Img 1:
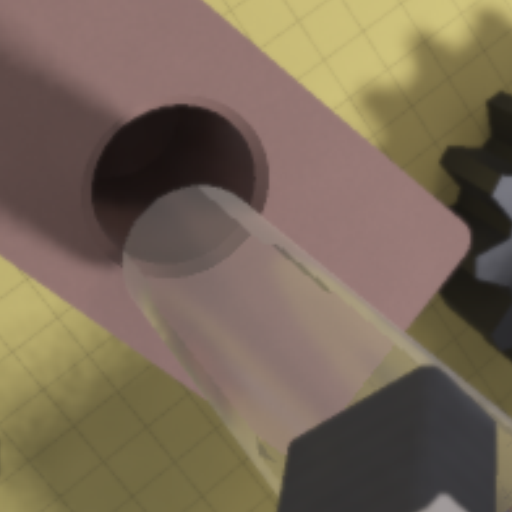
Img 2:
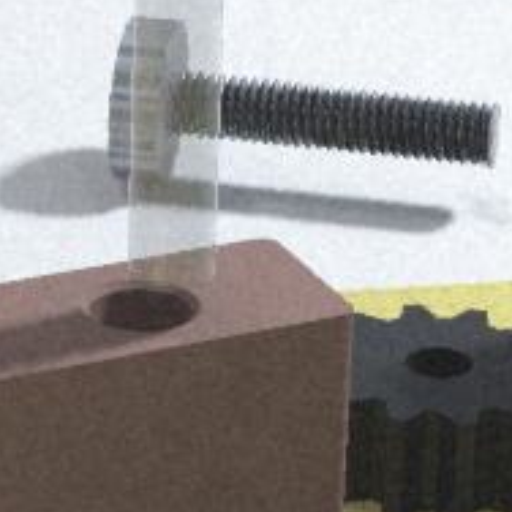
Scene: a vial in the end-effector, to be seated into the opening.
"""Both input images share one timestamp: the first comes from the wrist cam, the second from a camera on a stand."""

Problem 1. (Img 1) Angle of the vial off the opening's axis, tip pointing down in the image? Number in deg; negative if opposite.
1
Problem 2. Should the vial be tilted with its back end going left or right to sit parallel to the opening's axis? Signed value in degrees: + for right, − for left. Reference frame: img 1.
-2
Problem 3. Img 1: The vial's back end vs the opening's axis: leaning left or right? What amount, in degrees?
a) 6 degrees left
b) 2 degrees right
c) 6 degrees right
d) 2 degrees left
b
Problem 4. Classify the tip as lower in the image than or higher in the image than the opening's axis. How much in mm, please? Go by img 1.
6 mm lower
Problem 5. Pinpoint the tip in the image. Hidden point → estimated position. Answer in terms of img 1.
(191, 253)
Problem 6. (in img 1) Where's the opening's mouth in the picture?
(177, 187)
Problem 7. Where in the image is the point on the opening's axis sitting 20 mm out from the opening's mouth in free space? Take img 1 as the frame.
(222, 237)
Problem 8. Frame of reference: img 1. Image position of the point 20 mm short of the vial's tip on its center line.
(246, 310)
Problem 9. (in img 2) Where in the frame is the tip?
(171, 275)
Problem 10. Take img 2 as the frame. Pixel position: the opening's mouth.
(140, 305)
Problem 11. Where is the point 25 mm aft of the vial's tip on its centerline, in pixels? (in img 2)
(175, 141)
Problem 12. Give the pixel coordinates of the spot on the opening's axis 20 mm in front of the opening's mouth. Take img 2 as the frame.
(144, 200)
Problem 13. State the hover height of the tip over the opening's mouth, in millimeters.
7
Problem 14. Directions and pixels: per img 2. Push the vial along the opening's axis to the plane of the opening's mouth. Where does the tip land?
(170, 311)
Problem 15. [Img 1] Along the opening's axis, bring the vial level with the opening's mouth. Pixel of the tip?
(177, 235)
